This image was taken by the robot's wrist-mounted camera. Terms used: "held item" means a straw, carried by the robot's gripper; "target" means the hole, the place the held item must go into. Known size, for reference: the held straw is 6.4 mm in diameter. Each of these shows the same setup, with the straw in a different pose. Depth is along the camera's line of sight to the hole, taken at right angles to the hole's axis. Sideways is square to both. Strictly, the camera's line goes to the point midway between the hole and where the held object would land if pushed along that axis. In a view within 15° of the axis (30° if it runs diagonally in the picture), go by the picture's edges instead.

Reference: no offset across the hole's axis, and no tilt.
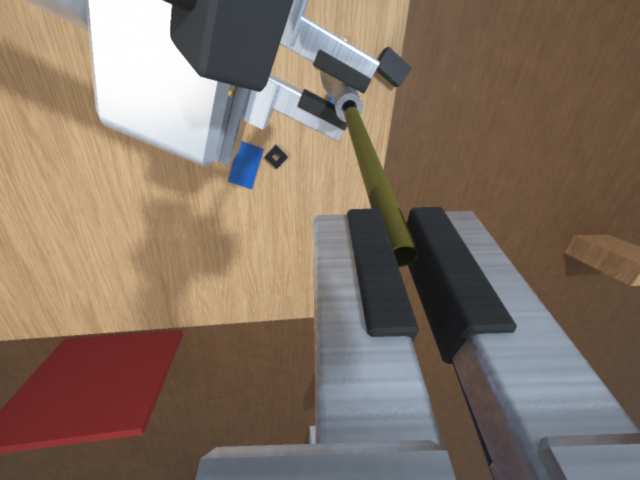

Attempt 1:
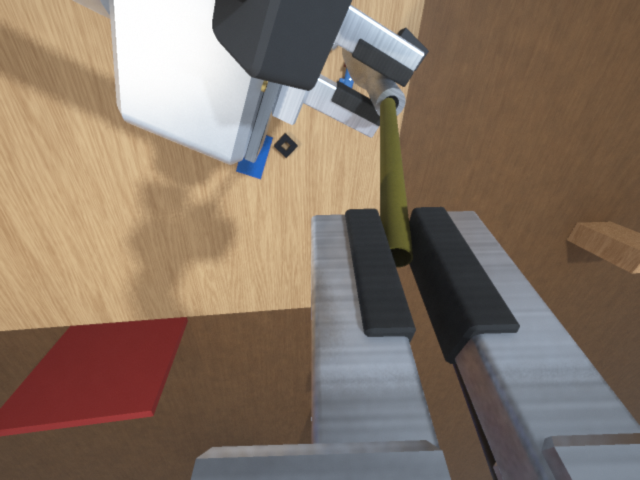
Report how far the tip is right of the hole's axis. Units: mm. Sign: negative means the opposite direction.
-1
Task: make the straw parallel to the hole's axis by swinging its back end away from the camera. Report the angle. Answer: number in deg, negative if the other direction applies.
7.0
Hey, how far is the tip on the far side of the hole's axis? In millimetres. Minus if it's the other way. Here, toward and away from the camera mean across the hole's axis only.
-1
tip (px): [387, 105]
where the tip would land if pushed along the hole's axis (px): [386, 103]
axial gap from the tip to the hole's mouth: 2 mm

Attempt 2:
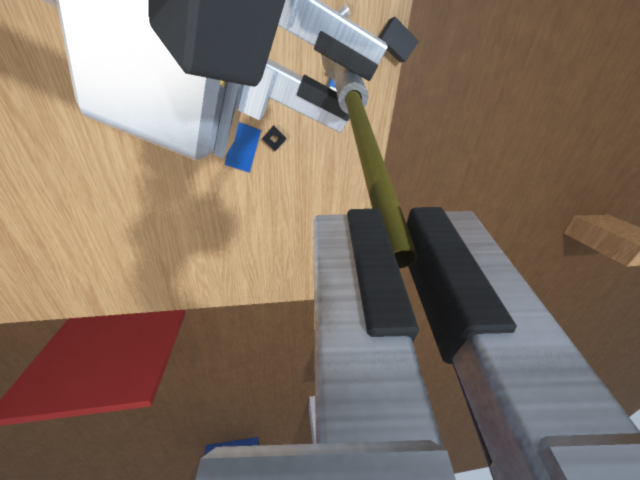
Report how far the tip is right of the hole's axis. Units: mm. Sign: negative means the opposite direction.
0
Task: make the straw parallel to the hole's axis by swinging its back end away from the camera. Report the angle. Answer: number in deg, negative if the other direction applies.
0.0
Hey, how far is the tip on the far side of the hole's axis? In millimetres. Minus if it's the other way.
0
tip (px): [352, 99]
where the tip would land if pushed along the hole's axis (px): [352, 98]
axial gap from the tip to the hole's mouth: 0 mm

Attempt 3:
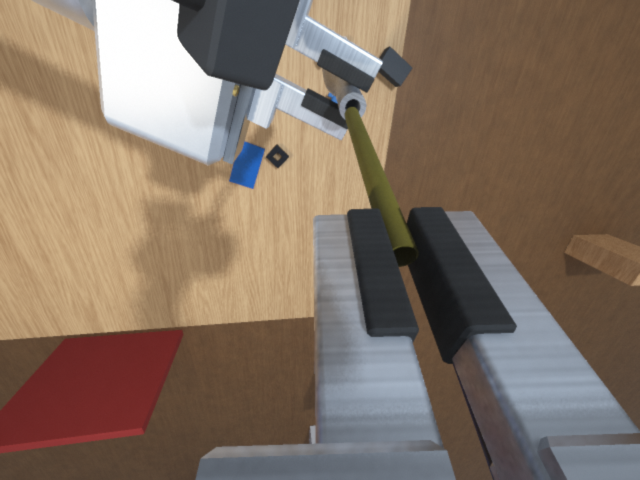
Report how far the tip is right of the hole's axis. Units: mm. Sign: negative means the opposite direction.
-2
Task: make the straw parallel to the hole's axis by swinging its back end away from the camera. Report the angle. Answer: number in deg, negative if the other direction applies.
0.0
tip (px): [351, 114]
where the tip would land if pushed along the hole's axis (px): [349, 107]
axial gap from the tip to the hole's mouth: 10 mm
